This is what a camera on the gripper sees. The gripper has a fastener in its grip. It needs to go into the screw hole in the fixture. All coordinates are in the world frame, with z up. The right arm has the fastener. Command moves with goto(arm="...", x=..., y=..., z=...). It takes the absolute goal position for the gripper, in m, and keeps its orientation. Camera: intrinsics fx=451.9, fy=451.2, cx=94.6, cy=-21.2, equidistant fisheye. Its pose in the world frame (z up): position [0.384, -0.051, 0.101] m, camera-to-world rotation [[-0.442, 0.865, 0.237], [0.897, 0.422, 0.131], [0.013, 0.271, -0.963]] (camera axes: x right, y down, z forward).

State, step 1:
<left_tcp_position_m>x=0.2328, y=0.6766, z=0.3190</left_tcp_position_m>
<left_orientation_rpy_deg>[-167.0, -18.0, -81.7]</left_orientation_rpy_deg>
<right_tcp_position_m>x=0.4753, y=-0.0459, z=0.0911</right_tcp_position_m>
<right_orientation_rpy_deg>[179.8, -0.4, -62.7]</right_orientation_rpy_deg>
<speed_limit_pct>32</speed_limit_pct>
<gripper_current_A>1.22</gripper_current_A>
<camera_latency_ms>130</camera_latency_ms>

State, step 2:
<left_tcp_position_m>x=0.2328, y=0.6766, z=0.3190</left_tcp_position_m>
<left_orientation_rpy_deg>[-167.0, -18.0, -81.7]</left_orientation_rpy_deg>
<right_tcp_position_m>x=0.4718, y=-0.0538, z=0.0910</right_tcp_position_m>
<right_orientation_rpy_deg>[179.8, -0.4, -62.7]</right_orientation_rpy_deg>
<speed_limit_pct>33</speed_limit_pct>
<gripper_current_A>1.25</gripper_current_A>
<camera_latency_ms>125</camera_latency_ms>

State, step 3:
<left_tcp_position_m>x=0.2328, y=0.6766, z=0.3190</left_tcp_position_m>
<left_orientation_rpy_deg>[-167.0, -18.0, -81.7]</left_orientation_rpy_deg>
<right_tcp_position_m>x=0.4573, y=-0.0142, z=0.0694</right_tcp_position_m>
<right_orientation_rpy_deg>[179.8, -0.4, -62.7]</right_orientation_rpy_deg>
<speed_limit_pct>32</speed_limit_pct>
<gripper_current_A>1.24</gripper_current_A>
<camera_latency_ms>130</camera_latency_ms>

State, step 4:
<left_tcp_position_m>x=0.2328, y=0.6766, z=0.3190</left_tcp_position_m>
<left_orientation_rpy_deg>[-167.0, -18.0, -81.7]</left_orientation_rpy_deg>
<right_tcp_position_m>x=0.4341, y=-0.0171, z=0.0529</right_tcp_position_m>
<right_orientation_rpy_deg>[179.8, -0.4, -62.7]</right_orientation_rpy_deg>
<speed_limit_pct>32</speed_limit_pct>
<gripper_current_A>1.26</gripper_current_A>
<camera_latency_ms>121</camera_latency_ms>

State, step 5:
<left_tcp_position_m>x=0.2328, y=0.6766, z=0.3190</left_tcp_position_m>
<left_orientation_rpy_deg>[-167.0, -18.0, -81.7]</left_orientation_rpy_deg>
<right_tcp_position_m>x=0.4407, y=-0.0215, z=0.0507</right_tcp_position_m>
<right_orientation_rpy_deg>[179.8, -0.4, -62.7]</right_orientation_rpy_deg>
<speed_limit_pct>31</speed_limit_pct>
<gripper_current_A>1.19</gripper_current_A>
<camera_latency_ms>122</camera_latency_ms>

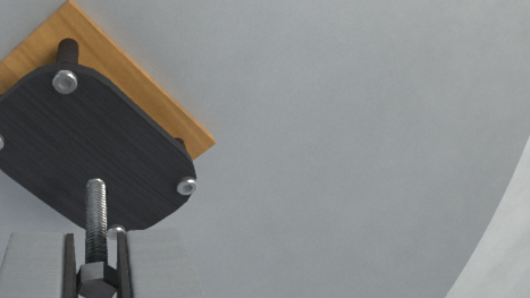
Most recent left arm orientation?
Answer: [-167.0, -18.0, -81.7]
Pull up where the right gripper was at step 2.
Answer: x=0.4718, y=-0.0538, z=0.0910
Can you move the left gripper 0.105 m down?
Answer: goto(arm="left", x=0.2328, y=0.6766, z=0.2140)
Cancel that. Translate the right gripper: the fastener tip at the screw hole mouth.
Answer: goto(arm="right", x=0.4506, y=-0.0162, z=0.0408)
